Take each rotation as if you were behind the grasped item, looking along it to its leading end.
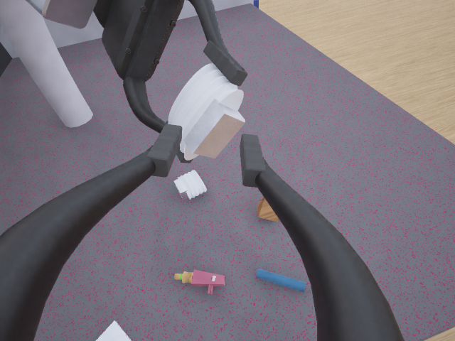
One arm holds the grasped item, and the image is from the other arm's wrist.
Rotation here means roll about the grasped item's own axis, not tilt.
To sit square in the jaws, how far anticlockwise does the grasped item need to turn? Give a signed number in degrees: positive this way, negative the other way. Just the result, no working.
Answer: -7
